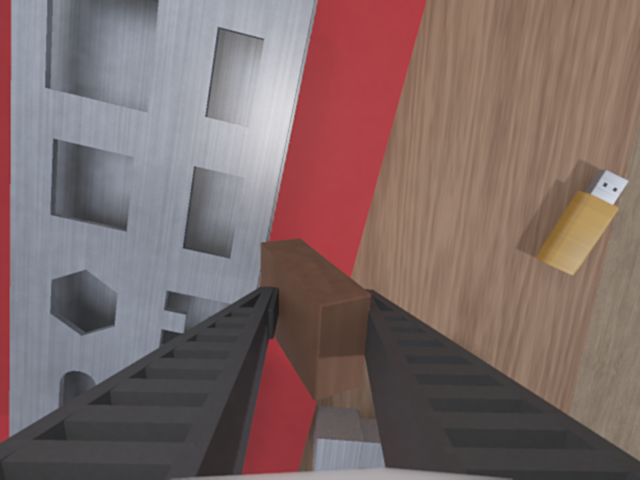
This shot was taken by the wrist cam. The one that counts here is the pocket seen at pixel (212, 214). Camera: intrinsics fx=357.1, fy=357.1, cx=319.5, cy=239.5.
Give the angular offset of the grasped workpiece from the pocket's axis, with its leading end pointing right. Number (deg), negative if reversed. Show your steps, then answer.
Leading end at (279, 276)
30 mm back along its center line: (314, 316)
If it were straight, that would be at (268, 314)
The difference has a component of 44.6 px right
At about 3.34 px/mm, that's 44.6 / 3.34 = 13.4 mm
Its tail end leans asin(13.4 / 30) = 27° that way, so its leading end points left
Final answer: -27
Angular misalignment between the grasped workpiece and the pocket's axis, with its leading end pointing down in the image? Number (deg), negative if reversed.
-5
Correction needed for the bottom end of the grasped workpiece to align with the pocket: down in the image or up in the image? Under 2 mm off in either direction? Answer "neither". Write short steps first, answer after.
Leading end at (279, 276), pocket at (212, 214)
Gap along the axis ≈ 15.9 mm
Pushed straight in, it lands at (283, 262)
Its miss has a component of 49.1 px down in the image
Scale that way ≈ 2.36 px/mm
Offset = 49.1 / 2.36 = 20.8 mm
Final answer: up
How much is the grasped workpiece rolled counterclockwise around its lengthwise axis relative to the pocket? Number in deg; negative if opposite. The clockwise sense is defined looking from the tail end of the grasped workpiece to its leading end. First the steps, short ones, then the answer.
Across its leading end, its midline runs from (261, 279) to (297, 274)
Matched to the pocket, that would run from (261, 276) to (296, 277)
So it's rolled about 11° counterclockwise
Final answer: 11
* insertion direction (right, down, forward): [0.00, -0.26, 0.96]
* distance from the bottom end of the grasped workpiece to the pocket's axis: 34.9 mm
